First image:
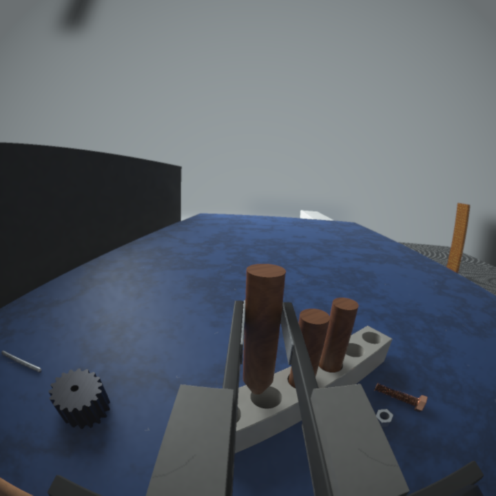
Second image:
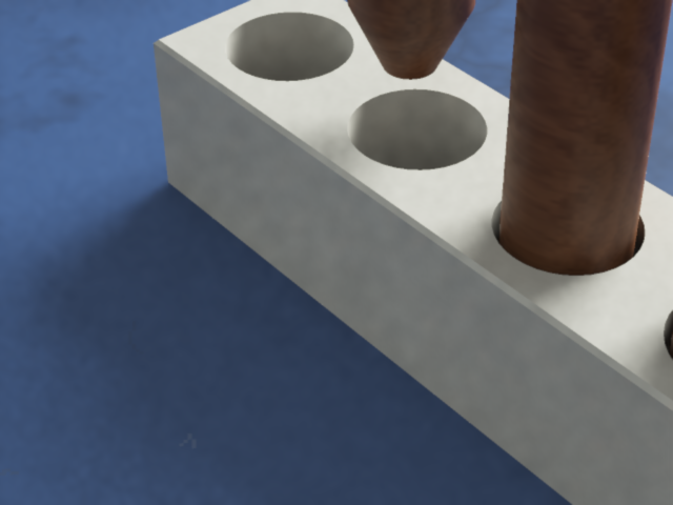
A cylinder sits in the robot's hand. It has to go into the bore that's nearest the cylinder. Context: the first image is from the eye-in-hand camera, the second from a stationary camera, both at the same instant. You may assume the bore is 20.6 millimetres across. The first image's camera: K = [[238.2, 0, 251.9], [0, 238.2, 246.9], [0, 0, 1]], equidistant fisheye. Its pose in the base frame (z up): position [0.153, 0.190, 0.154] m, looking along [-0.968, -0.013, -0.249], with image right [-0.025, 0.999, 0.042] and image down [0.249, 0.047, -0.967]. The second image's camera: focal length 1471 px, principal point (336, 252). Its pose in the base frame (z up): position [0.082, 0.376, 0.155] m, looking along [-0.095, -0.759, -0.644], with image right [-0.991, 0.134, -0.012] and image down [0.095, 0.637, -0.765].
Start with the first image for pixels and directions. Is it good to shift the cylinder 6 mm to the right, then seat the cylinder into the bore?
Yes. It's already straight, so go ahead.
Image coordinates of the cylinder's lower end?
(257, 389)
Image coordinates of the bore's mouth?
(266, 396)
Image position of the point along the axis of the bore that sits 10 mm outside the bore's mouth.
(267, 387)
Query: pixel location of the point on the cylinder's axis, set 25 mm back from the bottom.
(259, 361)
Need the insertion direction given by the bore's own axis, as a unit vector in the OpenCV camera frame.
[-0.04, 0.97, 0.25]
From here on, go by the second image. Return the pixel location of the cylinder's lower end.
(409, 64)
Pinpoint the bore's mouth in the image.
(417, 128)
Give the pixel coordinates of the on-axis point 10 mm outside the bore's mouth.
(418, 70)
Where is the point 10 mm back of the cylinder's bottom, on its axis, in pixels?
(411, 5)
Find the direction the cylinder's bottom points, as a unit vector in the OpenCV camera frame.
[0.01, 0.77, 0.64]
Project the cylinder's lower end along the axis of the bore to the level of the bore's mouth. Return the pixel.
(408, 104)
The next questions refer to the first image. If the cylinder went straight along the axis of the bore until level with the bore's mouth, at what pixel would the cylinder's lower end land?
(256, 396)
